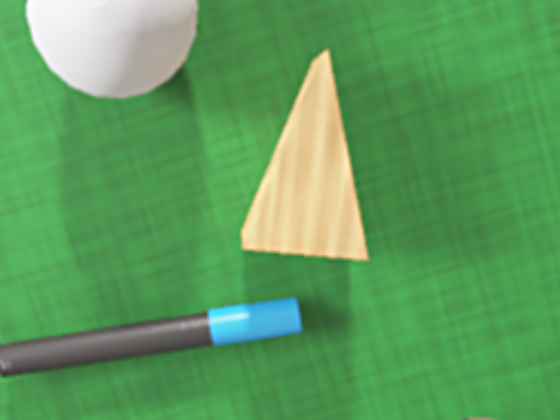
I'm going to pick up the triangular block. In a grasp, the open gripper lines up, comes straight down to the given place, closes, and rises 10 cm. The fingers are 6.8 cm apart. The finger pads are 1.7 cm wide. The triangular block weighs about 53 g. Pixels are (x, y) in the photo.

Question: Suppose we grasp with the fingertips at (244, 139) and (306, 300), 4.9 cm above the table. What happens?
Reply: The fingers miss it, and close on air.
